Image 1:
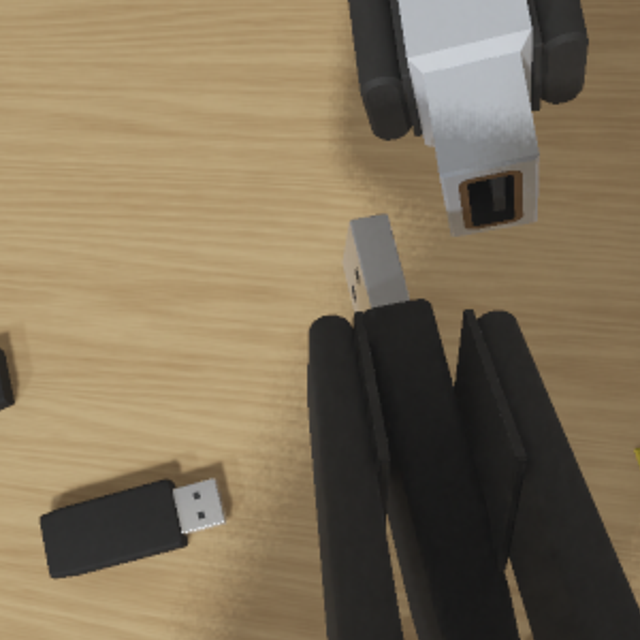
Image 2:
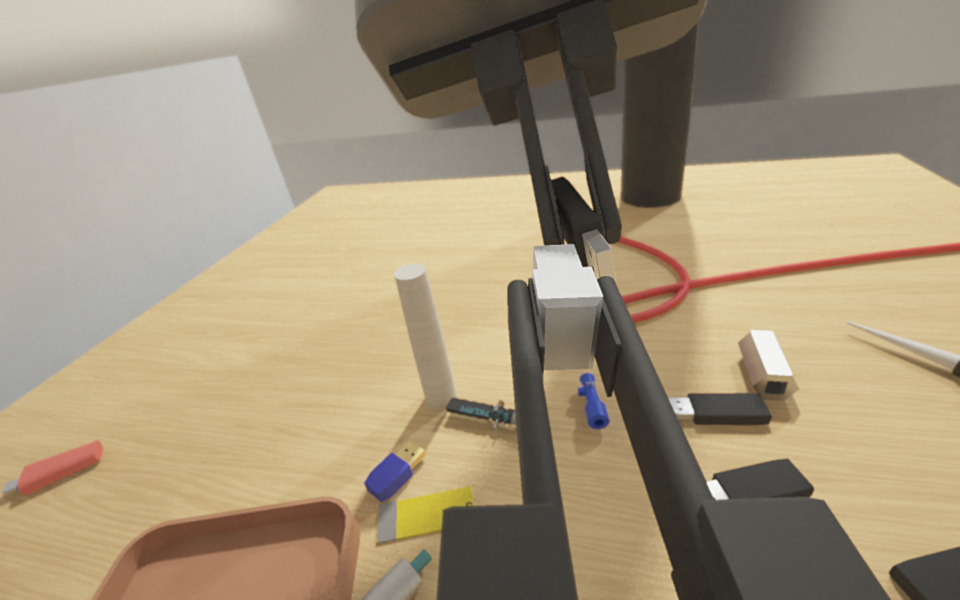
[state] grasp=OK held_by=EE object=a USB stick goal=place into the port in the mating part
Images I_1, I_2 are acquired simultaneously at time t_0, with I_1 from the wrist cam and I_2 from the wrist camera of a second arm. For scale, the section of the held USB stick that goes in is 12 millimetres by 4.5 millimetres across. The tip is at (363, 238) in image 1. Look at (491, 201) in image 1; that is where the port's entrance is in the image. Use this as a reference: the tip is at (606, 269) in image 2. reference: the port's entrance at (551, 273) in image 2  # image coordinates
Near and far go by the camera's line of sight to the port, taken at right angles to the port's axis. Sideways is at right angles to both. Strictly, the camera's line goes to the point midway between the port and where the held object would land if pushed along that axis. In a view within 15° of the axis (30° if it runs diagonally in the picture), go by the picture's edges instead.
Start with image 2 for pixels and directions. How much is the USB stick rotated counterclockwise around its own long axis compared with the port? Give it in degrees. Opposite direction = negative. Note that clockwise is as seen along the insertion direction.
-14
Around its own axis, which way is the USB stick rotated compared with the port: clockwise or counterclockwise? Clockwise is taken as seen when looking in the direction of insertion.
Clockwise
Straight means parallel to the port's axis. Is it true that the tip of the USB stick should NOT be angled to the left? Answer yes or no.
no
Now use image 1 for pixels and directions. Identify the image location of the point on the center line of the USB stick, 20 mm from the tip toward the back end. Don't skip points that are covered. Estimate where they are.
(403, 395)
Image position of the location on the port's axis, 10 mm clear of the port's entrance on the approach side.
(505, 282)
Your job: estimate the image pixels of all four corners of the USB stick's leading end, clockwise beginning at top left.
(348, 219), (387, 211), (376, 255), (341, 262)
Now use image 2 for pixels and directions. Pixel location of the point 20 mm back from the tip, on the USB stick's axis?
(584, 236)
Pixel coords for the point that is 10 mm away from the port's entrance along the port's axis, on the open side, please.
(547, 255)
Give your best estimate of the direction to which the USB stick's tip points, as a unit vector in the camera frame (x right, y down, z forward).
[0.11, 0.57, -0.81]
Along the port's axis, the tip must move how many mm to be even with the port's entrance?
1.4 mm
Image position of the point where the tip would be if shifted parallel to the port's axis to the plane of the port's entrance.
(607, 272)
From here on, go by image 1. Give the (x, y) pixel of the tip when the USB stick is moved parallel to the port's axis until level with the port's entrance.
(362, 227)
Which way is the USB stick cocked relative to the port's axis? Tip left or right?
Left
